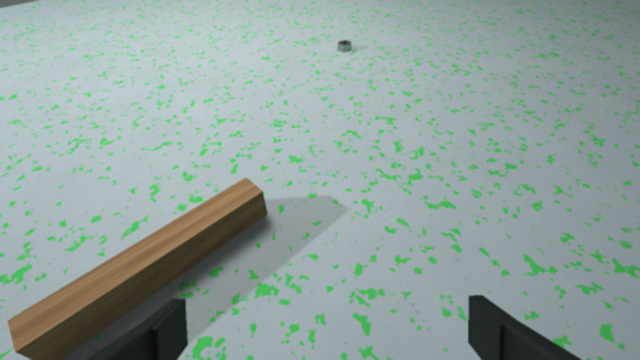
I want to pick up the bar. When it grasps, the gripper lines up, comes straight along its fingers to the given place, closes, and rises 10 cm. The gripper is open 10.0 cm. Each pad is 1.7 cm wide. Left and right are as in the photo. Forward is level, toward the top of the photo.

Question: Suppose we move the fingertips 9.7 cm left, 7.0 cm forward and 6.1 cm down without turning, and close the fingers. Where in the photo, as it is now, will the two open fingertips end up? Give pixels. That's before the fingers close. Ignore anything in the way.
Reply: (104, 250) and (254, 248)

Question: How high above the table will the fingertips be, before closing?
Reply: 1.4 cm

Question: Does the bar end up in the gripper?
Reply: Yes.

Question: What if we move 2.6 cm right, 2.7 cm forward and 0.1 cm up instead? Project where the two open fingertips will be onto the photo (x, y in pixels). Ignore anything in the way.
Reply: (269, 255) and (510, 252)

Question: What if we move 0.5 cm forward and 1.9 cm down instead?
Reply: (205, 326) and (449, 323)

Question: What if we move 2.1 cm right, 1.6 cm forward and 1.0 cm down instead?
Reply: (256, 291) and (497, 288)

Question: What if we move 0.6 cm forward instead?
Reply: (192, 305) and (462, 302)

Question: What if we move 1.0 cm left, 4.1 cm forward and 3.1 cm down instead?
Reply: (212, 264) and (403, 261)

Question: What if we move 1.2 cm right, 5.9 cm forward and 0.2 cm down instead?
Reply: (247, 201) and (449, 197)

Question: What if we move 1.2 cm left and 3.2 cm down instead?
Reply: (182, 351) and (415, 349)
